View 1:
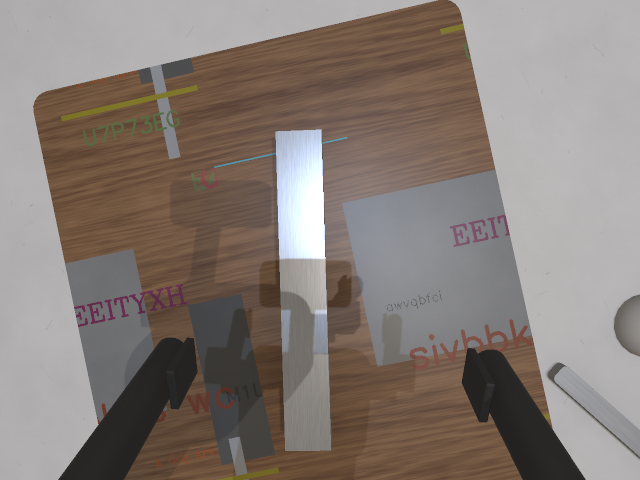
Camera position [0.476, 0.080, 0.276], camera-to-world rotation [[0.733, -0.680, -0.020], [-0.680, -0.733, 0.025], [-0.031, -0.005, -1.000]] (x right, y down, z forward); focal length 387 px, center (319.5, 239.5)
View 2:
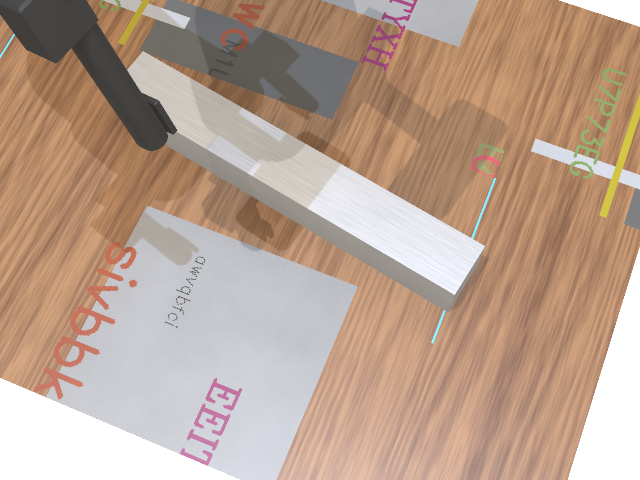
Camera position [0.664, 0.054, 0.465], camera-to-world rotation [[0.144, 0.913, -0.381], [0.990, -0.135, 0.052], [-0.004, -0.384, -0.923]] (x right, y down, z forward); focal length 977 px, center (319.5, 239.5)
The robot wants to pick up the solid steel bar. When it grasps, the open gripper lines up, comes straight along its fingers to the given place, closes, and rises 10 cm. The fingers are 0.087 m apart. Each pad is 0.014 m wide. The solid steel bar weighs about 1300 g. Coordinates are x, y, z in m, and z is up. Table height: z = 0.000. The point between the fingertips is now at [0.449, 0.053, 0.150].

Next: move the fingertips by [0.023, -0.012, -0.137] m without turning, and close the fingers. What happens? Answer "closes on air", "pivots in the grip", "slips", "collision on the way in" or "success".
collision on the way in

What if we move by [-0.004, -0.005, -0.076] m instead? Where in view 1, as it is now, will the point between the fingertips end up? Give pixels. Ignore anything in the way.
[330, 327]

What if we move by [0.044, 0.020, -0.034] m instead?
[375, 226]

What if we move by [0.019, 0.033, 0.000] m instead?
[302, 246]
